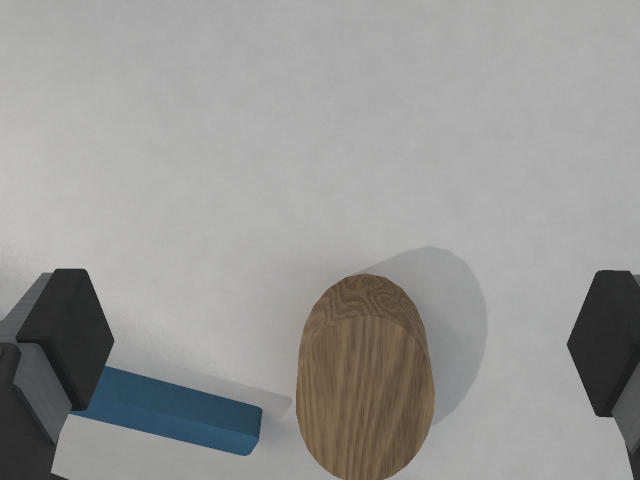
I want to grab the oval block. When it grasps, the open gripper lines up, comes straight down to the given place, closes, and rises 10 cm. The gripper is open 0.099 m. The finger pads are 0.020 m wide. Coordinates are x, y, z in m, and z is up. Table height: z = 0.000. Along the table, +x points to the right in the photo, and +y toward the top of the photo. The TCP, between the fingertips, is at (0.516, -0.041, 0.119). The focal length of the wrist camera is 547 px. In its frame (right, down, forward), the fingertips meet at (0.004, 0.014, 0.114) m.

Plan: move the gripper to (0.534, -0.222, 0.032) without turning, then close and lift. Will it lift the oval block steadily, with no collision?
No.
